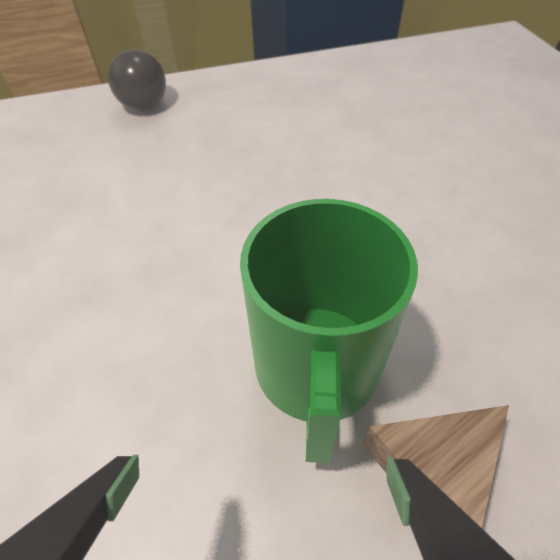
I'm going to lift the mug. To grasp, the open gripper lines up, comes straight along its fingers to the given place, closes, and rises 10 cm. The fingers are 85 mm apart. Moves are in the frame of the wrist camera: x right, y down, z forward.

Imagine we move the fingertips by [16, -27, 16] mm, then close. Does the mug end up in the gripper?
No.

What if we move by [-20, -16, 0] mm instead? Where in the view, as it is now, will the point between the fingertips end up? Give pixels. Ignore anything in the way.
[202, 420]

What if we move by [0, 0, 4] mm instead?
[262, 462]

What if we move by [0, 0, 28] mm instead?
[264, 437]

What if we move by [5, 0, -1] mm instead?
[276, 468]
